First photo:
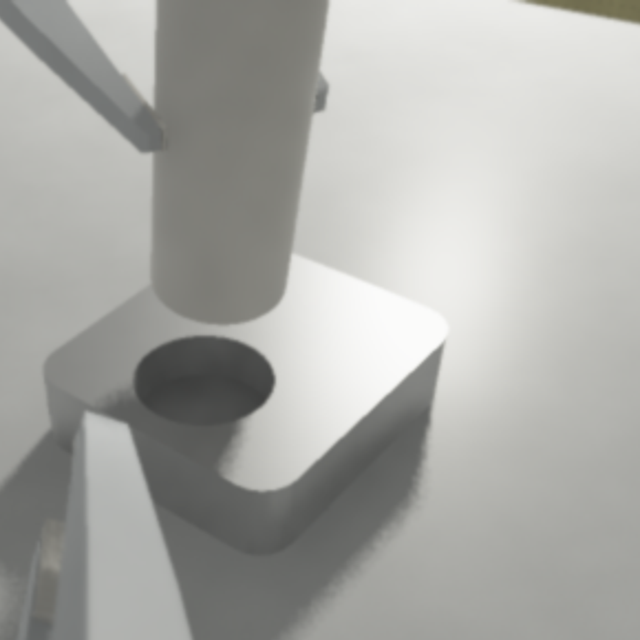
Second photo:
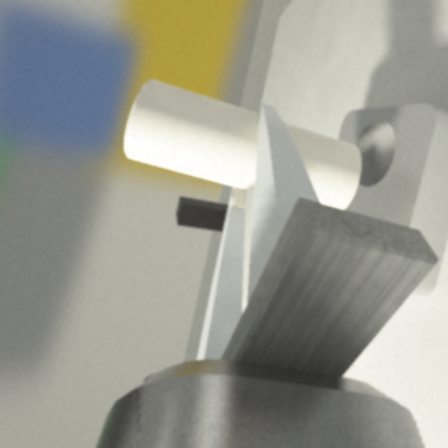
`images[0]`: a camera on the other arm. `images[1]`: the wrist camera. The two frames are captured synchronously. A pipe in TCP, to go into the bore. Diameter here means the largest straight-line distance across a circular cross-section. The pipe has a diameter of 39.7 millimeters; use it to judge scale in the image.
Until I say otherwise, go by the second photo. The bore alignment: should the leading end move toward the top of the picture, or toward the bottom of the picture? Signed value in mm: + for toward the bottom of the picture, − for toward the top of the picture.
-18.2

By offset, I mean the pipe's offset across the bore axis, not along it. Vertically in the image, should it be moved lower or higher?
Higher

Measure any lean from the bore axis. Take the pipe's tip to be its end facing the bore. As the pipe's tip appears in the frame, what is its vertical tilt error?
Tip tilted down

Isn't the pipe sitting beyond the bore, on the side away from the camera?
No

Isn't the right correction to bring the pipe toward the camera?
No

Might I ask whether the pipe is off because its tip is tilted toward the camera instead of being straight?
Yes

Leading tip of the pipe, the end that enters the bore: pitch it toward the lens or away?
Away
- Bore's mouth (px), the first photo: (204, 378)
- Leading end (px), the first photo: (218, 278)
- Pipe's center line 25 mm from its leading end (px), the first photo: (224, 206)
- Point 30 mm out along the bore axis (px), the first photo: (203, 291)
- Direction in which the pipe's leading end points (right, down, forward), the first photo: [-0.03, 0.61, 0.79]
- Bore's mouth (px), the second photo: (371, 153)
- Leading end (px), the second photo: (342, 178)
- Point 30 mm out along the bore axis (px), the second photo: (328, 141)
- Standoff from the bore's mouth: 20.9 mm
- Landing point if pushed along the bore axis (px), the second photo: (372, 185)
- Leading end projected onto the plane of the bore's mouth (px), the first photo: (218, 336)
